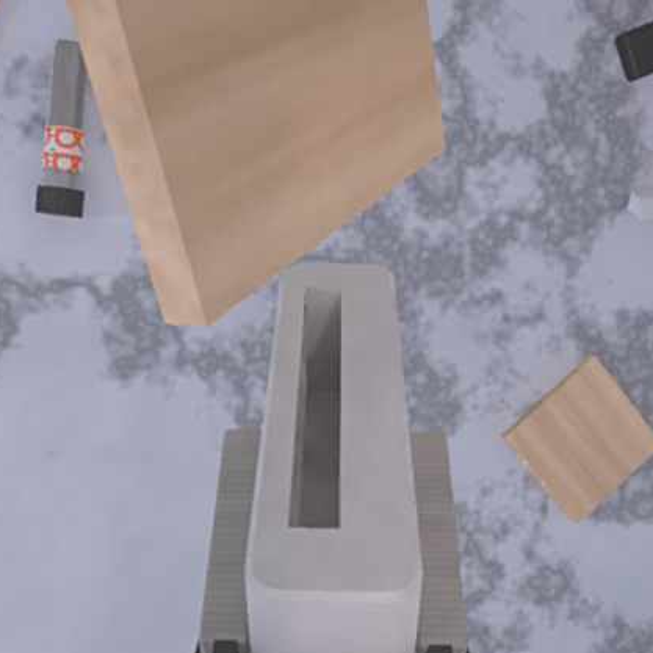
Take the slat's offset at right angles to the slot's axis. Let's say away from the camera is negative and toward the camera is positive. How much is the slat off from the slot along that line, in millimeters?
+5.0 mm

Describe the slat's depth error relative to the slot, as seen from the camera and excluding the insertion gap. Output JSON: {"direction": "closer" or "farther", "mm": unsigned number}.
{"direction": "closer", "mm": 5.0}

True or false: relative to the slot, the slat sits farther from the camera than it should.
False

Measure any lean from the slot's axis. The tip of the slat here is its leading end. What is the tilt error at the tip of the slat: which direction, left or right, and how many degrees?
Right, 11°

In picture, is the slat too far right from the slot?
Yes

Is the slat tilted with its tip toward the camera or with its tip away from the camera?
It's tilted 7° with its tip toward the camera.
